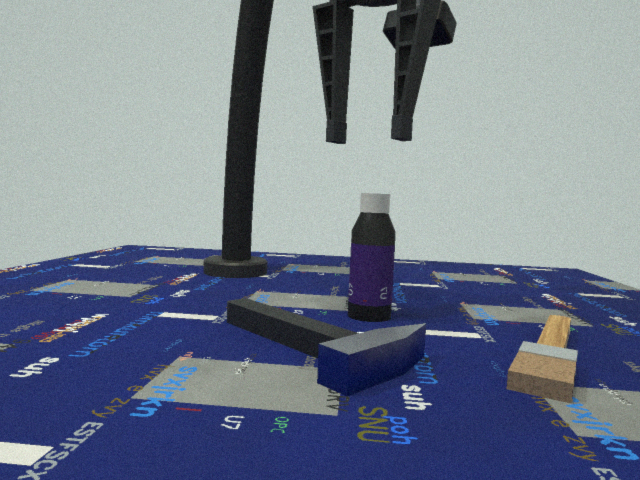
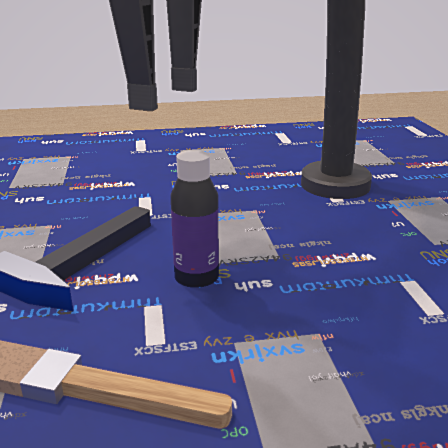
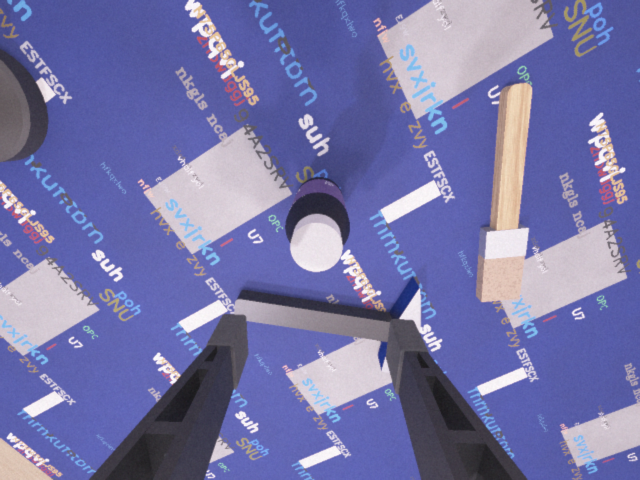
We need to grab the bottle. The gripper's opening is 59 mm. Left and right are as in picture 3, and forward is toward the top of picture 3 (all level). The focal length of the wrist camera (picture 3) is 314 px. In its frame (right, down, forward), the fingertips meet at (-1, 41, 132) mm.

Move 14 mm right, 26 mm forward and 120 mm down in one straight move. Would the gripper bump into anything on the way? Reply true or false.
true

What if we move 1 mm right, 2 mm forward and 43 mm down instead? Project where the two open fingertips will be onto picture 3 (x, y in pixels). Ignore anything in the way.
(268, 283) and (375, 286)

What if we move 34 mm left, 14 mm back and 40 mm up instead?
(114, 448) and (299, 454)
